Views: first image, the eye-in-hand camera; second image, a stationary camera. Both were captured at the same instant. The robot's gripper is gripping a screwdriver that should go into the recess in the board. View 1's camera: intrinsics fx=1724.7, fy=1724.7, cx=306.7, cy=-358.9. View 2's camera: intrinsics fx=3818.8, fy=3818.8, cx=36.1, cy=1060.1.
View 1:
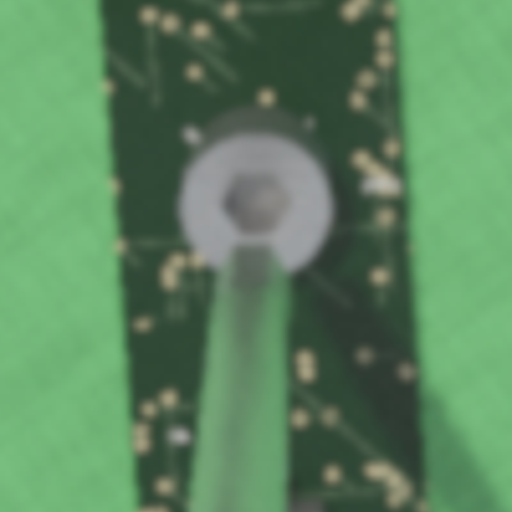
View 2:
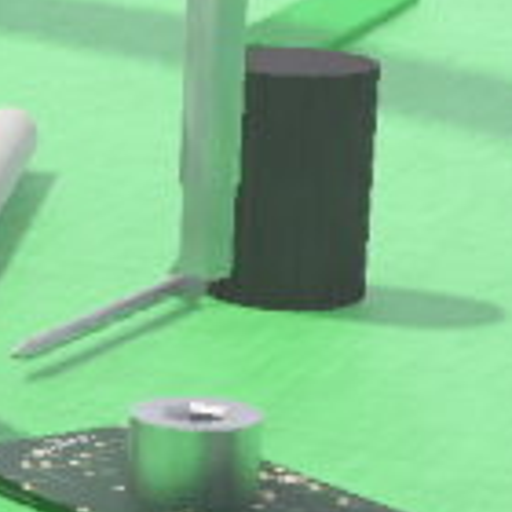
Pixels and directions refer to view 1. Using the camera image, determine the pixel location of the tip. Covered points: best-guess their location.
[253, 271]

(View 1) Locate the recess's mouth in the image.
[255, 207]

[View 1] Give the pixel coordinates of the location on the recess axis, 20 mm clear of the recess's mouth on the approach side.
[250, 292]

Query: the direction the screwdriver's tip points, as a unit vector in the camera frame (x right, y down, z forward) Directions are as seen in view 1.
[0.00, -0.06, 1.00]

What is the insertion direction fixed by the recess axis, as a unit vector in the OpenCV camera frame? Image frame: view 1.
[0.00, -0.06, 1.00]

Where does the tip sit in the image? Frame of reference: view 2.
[203, 274]

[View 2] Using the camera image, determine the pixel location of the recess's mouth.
[195, 413]

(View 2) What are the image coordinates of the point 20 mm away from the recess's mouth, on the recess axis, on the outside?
[204, 234]

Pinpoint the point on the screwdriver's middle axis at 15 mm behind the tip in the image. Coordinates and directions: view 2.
[210, 137]

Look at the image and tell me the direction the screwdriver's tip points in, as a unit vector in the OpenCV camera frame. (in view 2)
[-0.03, 0.91, 0.41]

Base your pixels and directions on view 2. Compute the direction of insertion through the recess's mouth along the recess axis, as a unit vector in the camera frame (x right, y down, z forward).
[-0.03, 0.91, 0.41]

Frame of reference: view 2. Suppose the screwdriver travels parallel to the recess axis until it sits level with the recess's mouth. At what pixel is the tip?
[196, 412]

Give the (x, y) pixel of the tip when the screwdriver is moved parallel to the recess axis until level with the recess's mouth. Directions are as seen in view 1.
[257, 207]

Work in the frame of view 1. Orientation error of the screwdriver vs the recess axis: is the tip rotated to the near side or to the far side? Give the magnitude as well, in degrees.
0 degrees

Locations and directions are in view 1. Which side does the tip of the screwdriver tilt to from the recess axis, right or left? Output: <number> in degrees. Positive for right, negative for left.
0

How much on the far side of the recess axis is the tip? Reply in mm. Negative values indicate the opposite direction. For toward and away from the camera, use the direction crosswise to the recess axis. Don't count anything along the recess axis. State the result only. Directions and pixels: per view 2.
0.1
